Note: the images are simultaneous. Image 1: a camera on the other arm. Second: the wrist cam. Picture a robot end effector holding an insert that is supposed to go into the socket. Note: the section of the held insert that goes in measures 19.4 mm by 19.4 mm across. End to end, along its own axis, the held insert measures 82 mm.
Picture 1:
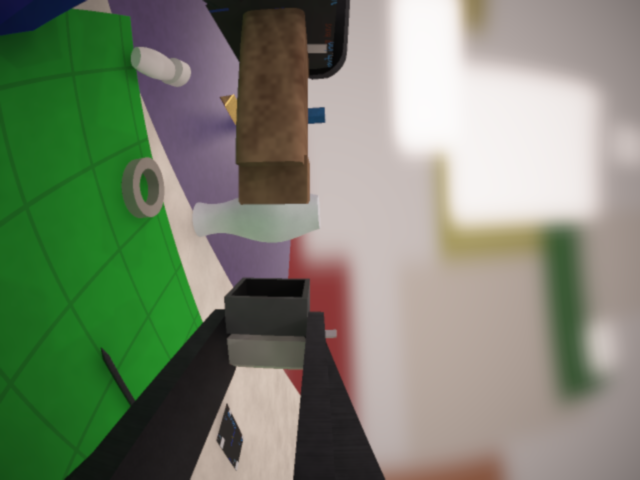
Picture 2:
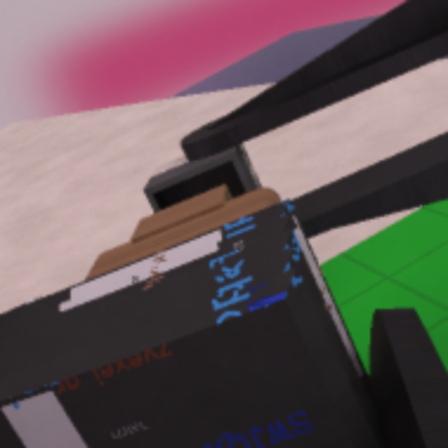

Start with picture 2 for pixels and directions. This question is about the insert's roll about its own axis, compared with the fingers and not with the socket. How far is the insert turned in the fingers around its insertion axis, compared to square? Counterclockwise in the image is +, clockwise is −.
22.2°

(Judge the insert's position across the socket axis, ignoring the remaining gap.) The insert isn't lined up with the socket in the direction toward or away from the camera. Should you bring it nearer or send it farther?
Farther

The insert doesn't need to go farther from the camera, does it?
Yes, it does.

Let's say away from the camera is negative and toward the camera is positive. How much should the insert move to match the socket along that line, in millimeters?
-3 mm
